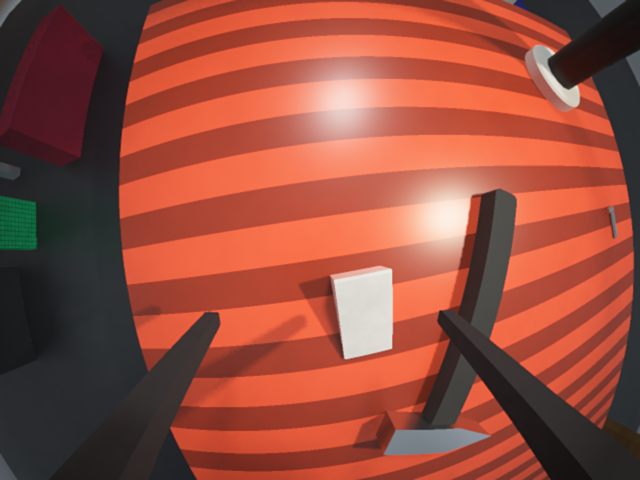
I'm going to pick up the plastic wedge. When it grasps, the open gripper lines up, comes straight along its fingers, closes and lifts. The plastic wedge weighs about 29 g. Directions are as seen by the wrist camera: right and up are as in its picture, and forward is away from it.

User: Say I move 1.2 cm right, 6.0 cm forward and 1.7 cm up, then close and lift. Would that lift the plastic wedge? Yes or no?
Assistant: No
